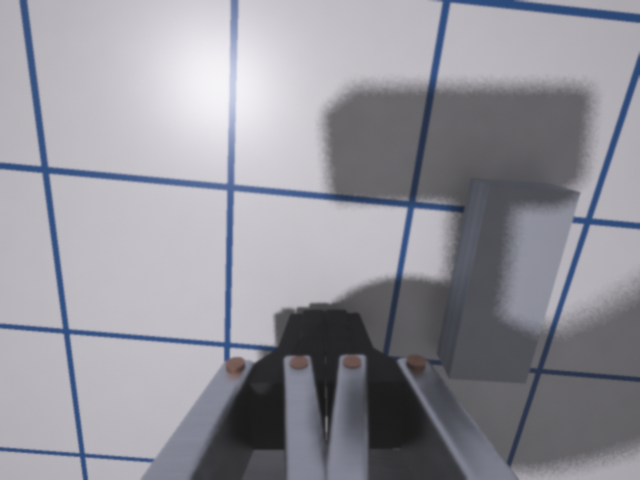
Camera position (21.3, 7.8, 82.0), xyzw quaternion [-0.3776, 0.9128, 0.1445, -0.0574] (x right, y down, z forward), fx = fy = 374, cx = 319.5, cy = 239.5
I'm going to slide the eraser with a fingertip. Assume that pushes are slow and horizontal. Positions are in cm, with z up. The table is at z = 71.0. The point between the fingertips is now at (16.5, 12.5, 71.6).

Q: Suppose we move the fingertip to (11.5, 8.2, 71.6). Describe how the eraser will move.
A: It slides, and turns counterclockwise by about 55° (seen from above).

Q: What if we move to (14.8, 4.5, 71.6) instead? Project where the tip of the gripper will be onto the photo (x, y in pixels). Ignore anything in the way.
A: (568, 203)
